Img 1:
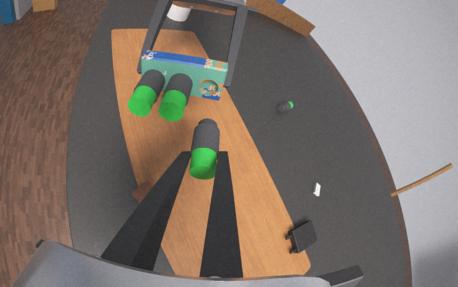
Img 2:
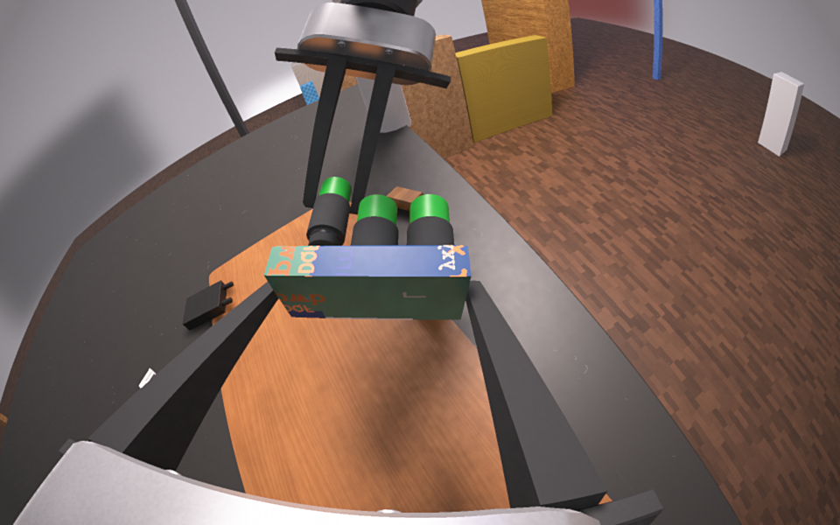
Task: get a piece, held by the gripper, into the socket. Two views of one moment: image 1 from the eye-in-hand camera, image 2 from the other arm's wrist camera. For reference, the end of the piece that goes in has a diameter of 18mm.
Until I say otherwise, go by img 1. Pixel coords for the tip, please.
[207, 125]
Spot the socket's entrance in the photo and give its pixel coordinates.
[208, 88]
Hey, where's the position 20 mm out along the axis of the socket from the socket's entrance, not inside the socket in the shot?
[206, 100]
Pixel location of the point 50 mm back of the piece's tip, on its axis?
[202, 172]
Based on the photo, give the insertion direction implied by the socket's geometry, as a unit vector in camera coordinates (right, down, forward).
[0.01, -0.77, 0.63]
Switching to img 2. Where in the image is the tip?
[323, 249]
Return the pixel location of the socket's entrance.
[314, 274]
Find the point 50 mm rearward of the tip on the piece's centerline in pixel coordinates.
[336, 189]
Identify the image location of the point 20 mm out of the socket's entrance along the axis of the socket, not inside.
[321, 241]
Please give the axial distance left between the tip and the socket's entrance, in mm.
30 mm
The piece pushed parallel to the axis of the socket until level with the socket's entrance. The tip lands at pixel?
[314, 295]
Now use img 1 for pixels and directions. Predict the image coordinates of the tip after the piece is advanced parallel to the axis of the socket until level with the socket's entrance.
[210, 104]
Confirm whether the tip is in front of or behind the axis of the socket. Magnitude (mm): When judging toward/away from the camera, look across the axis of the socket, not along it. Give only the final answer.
Behind, 20 mm
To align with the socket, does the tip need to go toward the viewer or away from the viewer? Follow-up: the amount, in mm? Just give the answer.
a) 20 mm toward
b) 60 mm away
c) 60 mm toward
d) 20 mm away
a
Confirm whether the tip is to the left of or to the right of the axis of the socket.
Right
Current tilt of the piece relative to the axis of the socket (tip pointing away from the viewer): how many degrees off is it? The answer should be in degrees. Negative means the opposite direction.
0
